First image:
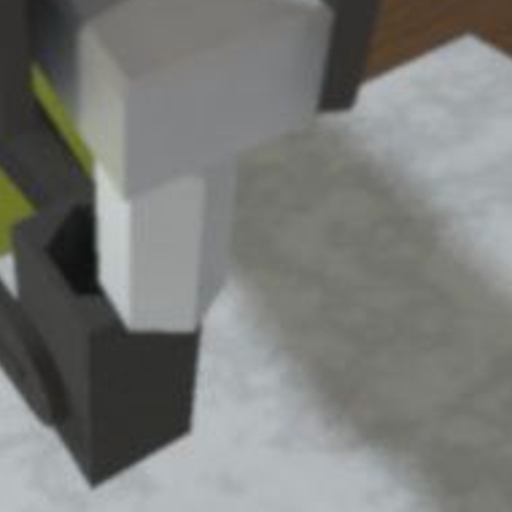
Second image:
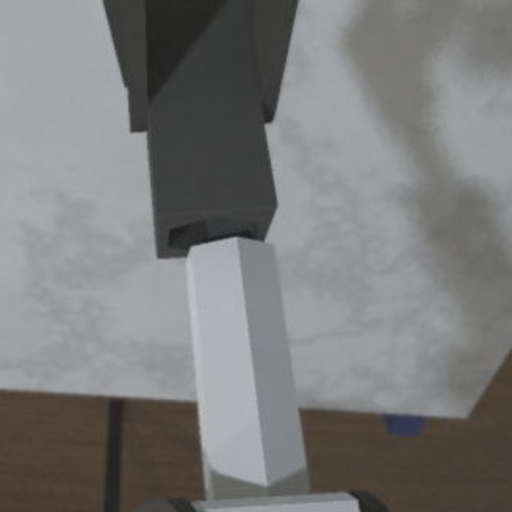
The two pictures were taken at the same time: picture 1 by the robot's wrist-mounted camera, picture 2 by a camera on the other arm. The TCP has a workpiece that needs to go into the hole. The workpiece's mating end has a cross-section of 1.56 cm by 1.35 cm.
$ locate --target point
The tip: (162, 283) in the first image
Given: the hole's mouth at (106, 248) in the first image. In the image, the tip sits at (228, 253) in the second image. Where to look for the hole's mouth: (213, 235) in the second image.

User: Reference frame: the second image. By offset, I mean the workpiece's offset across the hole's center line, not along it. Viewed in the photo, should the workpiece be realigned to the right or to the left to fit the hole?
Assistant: Left
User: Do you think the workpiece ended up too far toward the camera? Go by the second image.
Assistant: No
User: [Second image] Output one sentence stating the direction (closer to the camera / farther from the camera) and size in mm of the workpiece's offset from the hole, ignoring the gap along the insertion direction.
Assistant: The workpiece is 8.5 mm farther from the camera.
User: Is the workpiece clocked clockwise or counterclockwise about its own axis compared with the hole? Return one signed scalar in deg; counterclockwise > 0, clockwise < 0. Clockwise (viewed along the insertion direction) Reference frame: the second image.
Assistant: -4
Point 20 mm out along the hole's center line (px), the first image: (105, 151)
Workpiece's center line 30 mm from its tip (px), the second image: (251, 448)
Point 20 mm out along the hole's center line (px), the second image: (229, 366)
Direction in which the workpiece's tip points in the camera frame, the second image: [-0.06, -0.88, 0.47]
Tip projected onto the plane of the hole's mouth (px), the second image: (228, 252)
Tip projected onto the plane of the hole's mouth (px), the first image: (162, 284)
